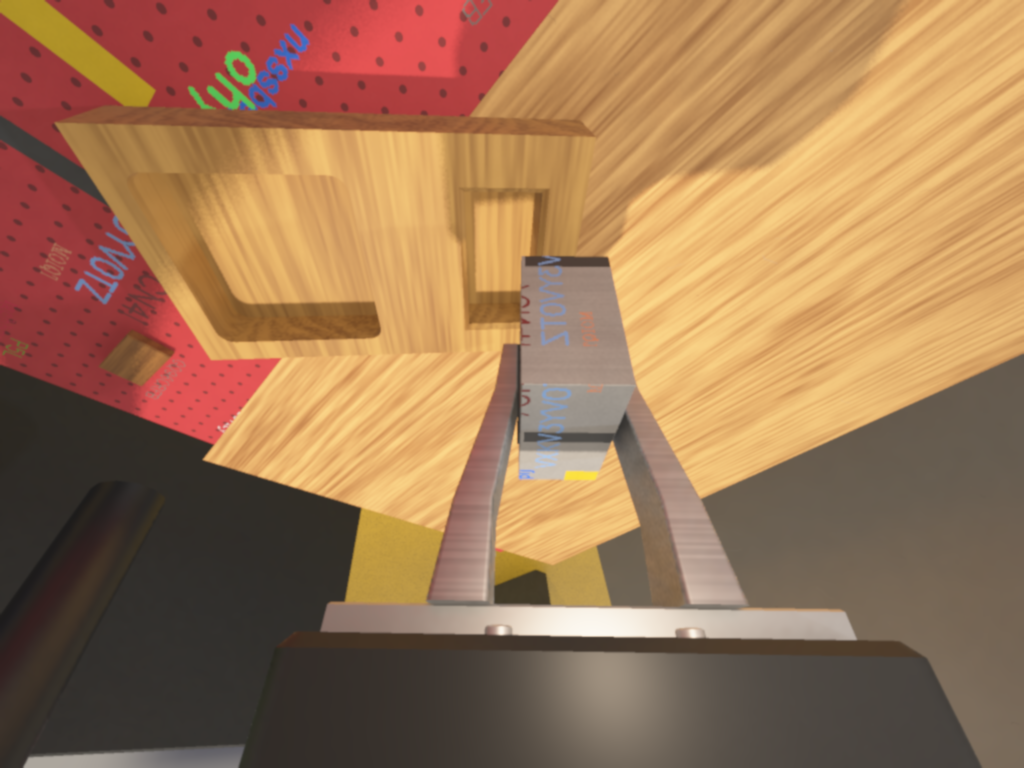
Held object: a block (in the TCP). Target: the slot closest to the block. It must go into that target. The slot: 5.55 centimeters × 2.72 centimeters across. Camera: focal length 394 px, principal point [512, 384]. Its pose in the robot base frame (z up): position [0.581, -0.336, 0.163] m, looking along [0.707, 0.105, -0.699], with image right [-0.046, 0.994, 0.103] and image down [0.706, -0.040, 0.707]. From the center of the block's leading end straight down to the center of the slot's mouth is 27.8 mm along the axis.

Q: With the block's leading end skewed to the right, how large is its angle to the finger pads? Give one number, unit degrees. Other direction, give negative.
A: 0.0
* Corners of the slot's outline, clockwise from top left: [464, 193], [543, 194], [530, 325], [469, 326]
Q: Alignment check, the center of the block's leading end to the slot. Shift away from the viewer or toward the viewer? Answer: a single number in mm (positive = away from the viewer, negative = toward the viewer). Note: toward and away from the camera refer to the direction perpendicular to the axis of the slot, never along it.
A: -10.0
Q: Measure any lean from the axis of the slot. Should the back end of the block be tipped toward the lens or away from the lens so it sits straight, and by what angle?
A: Toward the lens, 6.5°
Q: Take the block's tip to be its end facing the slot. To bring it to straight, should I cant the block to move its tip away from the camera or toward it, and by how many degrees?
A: Tip away from the camera, 6.5°
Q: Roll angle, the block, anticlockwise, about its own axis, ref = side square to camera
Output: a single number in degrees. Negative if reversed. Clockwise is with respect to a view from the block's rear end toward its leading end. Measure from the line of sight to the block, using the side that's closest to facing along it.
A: -8.3
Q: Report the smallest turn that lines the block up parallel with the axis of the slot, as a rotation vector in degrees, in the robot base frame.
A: [-6, -9, 0]
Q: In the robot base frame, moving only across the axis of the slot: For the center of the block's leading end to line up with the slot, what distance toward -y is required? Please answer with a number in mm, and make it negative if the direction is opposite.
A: +17.3
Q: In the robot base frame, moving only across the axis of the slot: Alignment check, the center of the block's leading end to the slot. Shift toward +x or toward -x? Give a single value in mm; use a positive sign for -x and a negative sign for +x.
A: +5.5
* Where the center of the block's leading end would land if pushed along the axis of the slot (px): [544, 280]
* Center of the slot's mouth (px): [502, 268]
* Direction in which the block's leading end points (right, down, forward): [0.01, -0.80, 0.59]
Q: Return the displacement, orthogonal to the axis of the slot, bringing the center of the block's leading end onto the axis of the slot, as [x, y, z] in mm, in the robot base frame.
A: [-5.5, -17.3, 0.0]
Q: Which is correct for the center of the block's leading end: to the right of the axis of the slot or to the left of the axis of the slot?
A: Right
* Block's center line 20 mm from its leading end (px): [559, 364]
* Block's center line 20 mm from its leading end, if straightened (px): [567, 358]
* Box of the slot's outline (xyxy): [464, 193, 543, 326]
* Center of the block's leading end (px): [556, 321]
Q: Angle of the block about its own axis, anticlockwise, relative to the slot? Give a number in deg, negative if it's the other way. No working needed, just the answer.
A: +3.1
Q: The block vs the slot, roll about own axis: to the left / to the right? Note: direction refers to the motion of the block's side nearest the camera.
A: Left
